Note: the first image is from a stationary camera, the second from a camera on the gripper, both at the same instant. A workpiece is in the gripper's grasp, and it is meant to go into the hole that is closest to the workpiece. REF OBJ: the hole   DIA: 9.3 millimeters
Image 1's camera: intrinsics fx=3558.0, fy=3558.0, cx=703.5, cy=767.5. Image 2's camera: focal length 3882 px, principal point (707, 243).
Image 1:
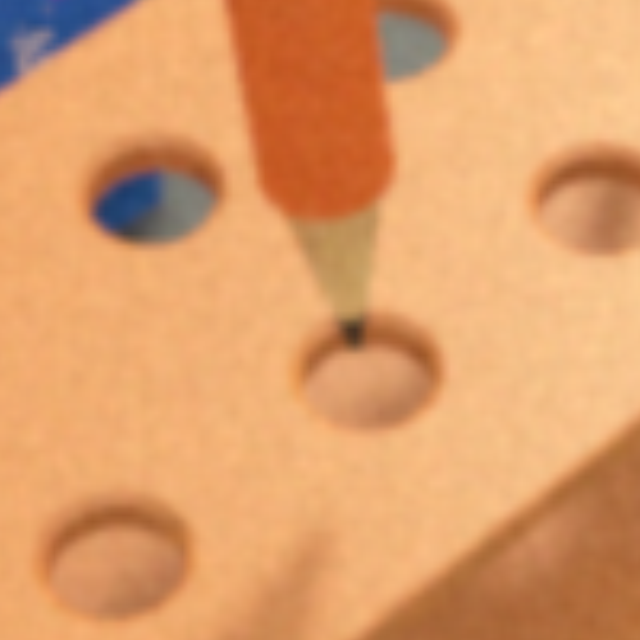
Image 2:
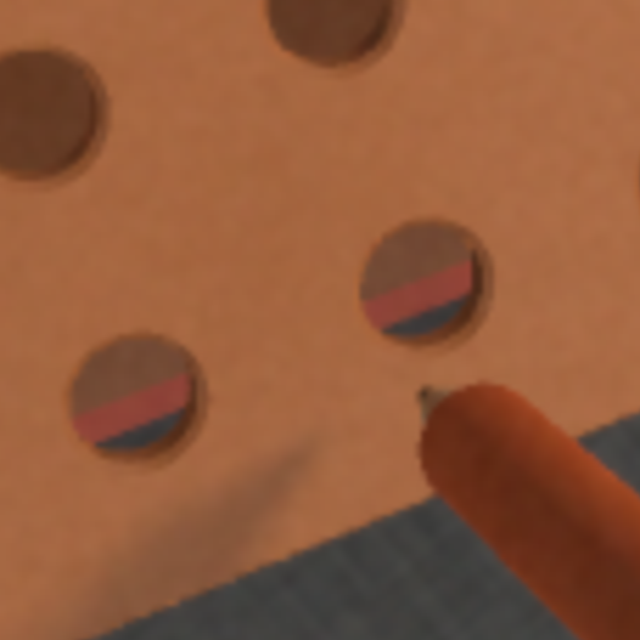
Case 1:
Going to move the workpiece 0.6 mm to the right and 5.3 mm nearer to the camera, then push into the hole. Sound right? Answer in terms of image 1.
No. That move goes the wrong way. Swing the workpiece's back end 3.9° to the right and 4.4° nearer to the camera, pivoting on its leading end. Shift the workpiece 0.6 mm to the right and 5.3 mm further from the camera. Then slide it straight in.
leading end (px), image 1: (355, 347)
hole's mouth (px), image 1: (367, 370)
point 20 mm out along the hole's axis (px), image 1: (355, 172)
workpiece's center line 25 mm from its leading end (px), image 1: (308, 58)
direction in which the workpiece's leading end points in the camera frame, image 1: [0.03, 0.59, 0.81]
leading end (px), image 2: (424, 393)
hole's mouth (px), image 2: (424, 289)
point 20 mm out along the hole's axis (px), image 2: (505, 375)
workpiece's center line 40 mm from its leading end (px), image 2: (583, 541)
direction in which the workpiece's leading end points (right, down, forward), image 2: [-0.31, -0.19, 0.93]
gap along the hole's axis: 9.1 mm
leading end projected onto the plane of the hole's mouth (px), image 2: (389, 353)
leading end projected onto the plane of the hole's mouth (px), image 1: (361, 433)
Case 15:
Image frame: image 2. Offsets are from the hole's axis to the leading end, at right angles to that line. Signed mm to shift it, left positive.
-2.7 mm
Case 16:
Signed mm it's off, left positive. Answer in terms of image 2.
2.7 mm
